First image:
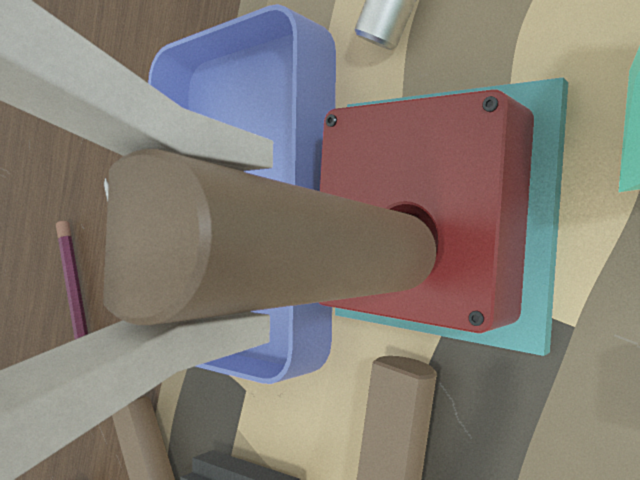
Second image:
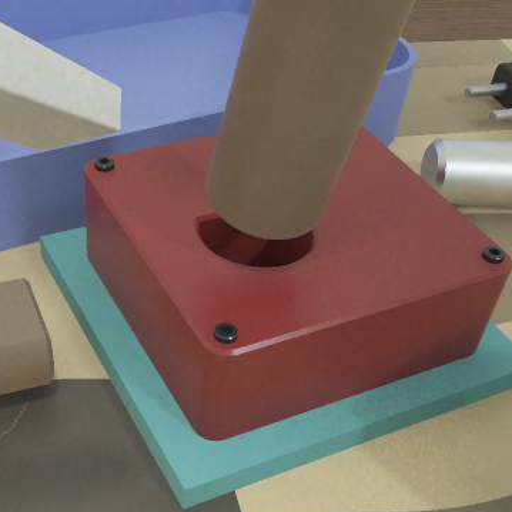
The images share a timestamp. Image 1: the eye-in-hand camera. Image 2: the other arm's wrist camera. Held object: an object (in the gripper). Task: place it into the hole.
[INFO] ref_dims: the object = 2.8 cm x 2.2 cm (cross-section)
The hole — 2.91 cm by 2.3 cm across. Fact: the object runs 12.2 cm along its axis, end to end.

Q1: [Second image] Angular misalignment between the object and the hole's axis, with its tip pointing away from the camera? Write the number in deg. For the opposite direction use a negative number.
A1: 8
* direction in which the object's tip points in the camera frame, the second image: [-0.18, 0.55, 0.82]
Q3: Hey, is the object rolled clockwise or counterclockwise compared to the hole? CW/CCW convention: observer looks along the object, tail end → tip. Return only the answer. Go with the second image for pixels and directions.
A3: counterclockwise
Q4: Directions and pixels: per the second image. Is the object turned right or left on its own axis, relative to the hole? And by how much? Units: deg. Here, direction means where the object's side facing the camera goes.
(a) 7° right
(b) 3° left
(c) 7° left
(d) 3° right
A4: d
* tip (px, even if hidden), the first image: (398, 252)
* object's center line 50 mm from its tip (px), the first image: (338, 248)
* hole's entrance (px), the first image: (403, 240)
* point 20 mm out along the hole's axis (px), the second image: (267, 157)
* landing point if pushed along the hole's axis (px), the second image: (256, 246)
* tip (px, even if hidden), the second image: (263, 198)
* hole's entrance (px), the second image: (256, 227)
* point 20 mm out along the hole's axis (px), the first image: (374, 240)
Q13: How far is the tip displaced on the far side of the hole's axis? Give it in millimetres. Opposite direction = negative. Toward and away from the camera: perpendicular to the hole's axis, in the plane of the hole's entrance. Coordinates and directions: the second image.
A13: -7.7
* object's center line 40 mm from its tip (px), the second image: (315, 46)
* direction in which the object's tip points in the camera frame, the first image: [0.47, 0.04, 0.88]
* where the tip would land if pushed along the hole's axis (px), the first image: (417, 252)
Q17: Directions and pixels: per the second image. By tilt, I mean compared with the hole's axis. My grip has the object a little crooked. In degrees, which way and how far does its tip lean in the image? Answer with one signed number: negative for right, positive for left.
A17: 8°
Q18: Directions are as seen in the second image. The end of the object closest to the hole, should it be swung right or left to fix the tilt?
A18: It should be swung right.
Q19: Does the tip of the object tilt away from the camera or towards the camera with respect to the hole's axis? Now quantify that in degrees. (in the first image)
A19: away, 11°
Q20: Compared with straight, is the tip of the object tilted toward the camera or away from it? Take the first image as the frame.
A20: The tip is tilted 11° away from the camera.
